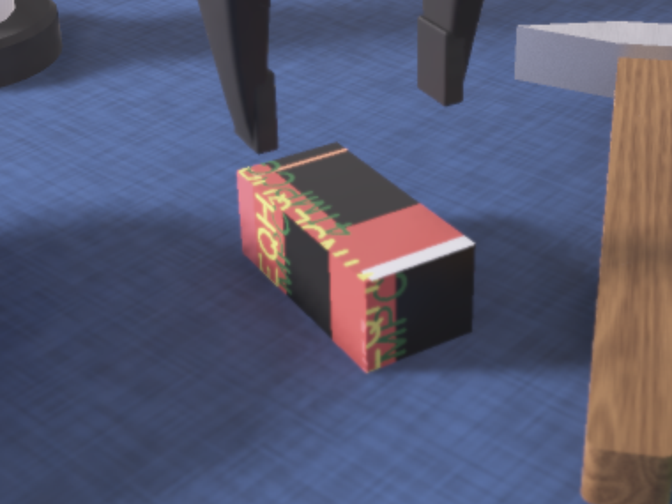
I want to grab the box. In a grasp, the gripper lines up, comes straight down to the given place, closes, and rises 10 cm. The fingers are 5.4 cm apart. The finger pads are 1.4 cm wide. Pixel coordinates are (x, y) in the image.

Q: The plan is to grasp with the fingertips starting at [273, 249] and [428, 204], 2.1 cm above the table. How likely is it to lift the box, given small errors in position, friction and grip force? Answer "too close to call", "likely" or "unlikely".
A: likely
